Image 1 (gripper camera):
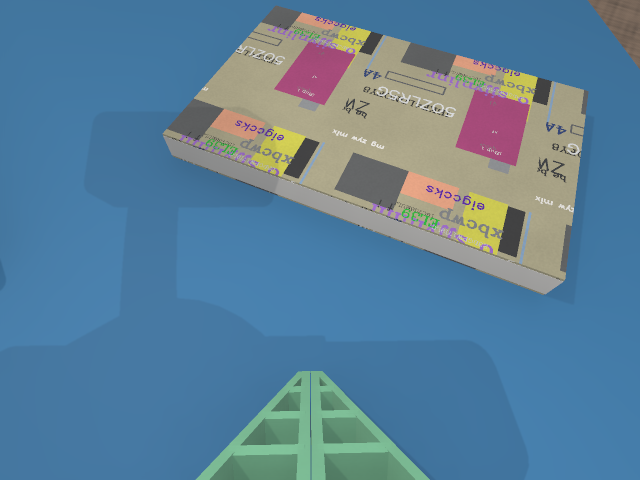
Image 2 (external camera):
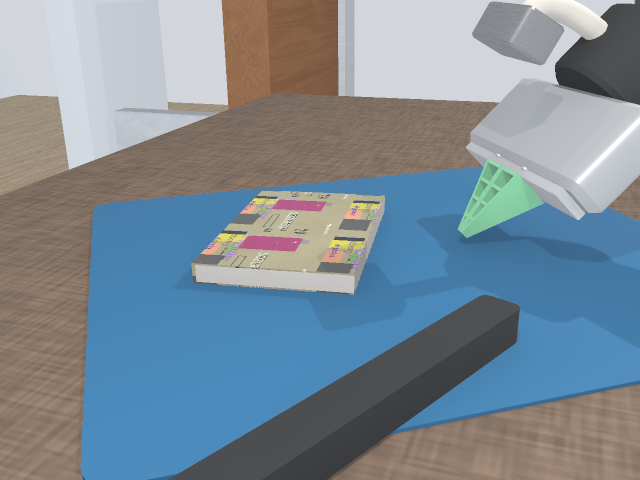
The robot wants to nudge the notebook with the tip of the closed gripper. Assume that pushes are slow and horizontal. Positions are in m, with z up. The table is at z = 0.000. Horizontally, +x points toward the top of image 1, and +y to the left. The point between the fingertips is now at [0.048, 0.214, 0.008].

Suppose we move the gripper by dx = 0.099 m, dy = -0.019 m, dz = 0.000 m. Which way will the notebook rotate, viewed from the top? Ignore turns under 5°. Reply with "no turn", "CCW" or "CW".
CW
